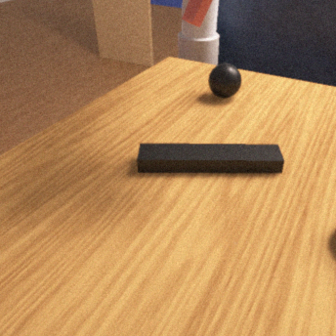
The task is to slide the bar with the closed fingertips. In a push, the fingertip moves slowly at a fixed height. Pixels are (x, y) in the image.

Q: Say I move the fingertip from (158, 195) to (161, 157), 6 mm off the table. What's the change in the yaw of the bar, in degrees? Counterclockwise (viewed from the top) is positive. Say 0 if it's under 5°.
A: -22

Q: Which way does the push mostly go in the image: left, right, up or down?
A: up
